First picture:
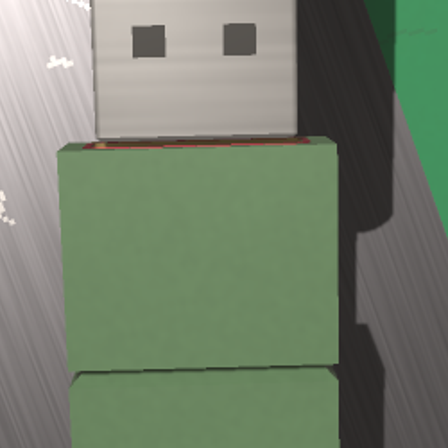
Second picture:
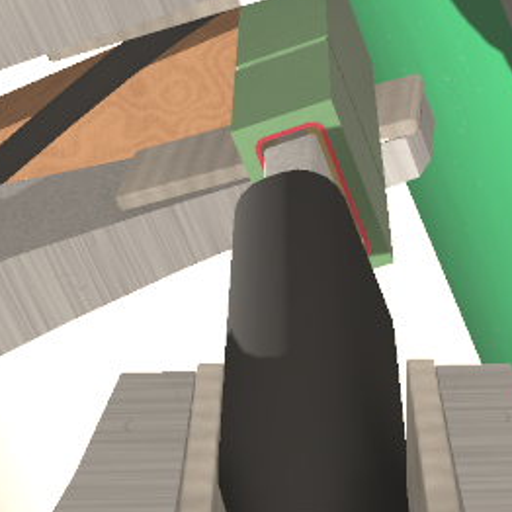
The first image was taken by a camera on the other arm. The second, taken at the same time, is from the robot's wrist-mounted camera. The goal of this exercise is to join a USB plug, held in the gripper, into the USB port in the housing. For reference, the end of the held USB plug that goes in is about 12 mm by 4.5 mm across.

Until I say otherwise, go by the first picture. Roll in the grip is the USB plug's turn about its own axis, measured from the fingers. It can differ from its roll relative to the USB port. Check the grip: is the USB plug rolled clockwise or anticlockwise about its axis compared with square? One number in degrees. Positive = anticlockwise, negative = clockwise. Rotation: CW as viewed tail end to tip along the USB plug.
19
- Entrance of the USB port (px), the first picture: (196, 143)
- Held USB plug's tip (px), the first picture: (196, 137)
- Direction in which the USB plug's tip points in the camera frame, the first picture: [0.02, 0.97, 0.25]
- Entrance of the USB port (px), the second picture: (313, 199)
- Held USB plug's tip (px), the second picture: (314, 200)
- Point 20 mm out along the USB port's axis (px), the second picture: (317, 324)
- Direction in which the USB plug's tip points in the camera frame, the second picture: [0.00, -0.48, 0.88]
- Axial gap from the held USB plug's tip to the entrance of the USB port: 0.3 mm
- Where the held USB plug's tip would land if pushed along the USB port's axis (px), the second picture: (313, 199)
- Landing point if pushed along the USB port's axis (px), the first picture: (196, 143)
